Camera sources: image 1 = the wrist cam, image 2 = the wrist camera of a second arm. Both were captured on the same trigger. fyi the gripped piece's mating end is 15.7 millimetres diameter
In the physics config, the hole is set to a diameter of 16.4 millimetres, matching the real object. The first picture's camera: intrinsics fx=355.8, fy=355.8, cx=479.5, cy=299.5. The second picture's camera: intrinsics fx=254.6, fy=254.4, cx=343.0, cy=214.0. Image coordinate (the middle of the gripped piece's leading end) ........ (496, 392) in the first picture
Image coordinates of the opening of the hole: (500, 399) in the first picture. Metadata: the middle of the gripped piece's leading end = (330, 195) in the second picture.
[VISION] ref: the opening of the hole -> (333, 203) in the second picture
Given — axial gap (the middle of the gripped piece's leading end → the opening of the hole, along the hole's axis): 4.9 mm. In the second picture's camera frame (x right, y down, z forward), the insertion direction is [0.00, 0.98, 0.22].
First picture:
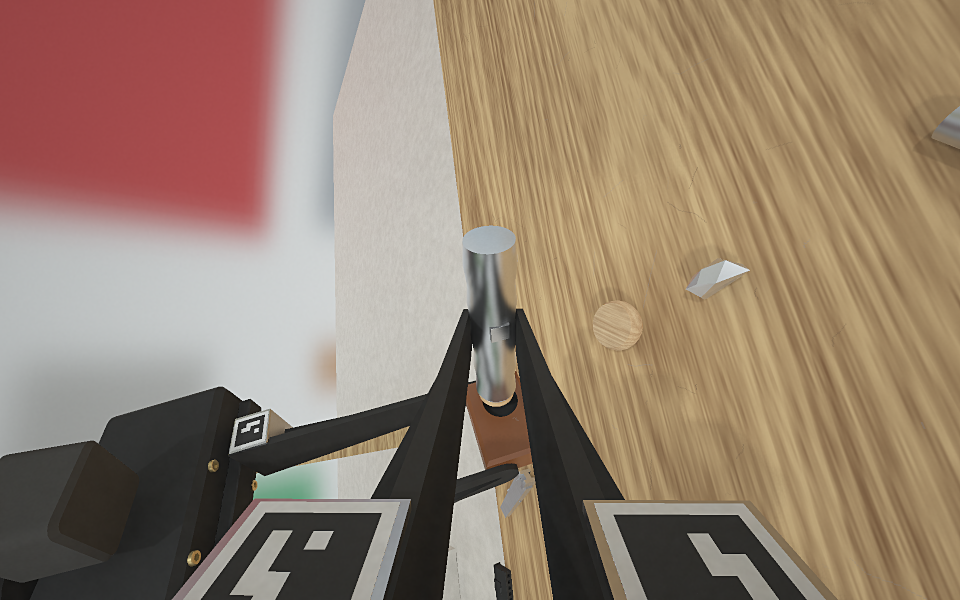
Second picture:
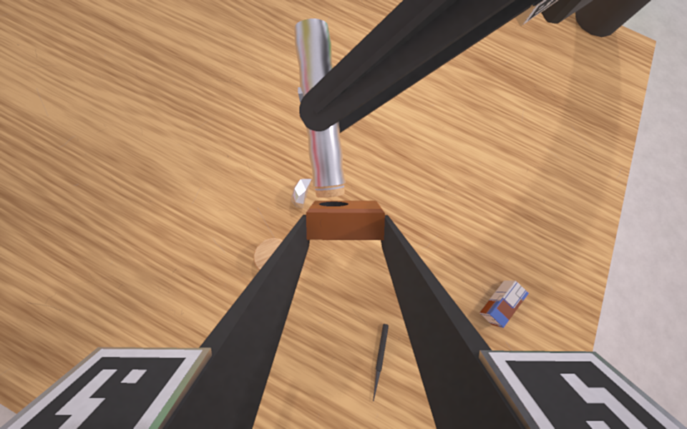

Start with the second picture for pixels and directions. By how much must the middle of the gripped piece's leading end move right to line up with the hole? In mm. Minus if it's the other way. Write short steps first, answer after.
Tip at (330, 195), hole at (333, 203)
Gap along the axis ≈ 4.9 mm
Pushed straight in, it lands at (330, 204)
Its miss has a component of 3.2 px left
Scale that way ≈ 1.82 px/mm
Offset = 3.2 / 1.82 = 1.8 mm
=> 1.8
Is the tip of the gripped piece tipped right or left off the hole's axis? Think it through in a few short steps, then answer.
Tip at (330, 195)
50 mm back along its center line: (319, 97)
If it were straight, that would be at (329, 96)
The difference has a component of 10.4 px left
At about 2.0 px/mm, that's 10.4 / 2.0 = 5.2 mm
Its rear end leans asin(5.2 / 50) = 6° that way, so its tip points right
=> Right
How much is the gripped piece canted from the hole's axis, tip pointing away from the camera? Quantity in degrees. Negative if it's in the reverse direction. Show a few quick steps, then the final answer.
Tip at (330, 195)
50 mm back along its center line: (319, 97)
If it were straight, that would be at (329, 96)
The difference has a component of 0.5 px away from the camera
At about 0.46 px/mm, that's 0.5 / 0.46 = 1.1 mm
Its rear end leans asin(1.1 / 50) = 1° that way, so its tip points toward the camera
=> -1
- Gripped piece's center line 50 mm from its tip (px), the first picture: (492, 312)
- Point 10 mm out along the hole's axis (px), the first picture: (499, 389)
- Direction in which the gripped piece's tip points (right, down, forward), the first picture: [0.06, 0.75, 0.66]
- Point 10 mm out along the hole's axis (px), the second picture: (333, 185)
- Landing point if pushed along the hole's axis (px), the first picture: (496, 397)
